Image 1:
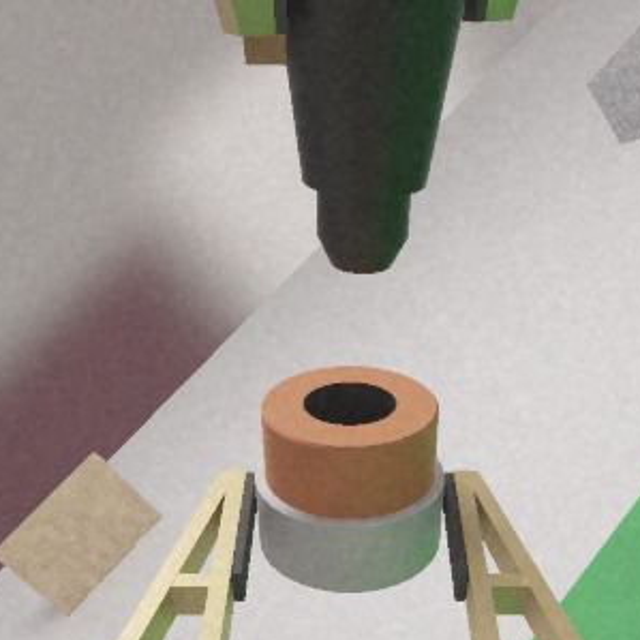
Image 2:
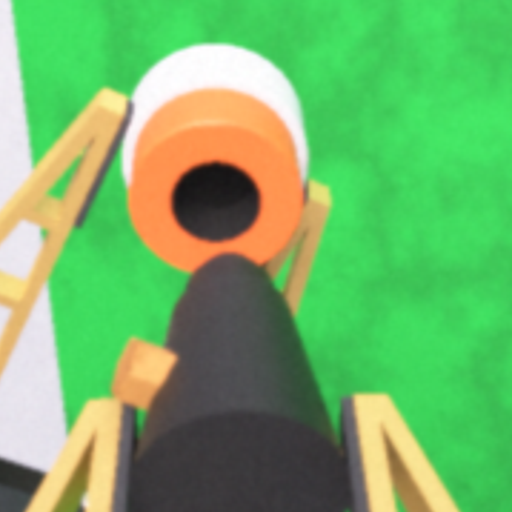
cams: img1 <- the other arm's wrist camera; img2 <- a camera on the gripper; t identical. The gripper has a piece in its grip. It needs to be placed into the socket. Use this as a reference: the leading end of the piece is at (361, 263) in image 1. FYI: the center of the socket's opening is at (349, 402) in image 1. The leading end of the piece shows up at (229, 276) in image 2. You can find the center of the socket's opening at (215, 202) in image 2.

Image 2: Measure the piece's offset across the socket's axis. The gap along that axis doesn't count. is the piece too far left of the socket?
no

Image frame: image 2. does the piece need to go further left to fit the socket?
yes

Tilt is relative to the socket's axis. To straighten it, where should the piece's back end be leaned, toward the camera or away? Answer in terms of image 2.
It should be leaned toward the camera.
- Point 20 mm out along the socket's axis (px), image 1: (349, 266)
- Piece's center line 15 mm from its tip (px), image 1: (365, 142)
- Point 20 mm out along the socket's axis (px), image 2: (216, 276)
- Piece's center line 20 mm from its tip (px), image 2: (233, 370)
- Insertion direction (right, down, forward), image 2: [-0.03, -0.64, 0.77]
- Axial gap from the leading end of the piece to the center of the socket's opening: 0.0202 m
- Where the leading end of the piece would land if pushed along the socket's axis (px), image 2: (227, 202)
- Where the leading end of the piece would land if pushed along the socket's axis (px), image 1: (360, 400)
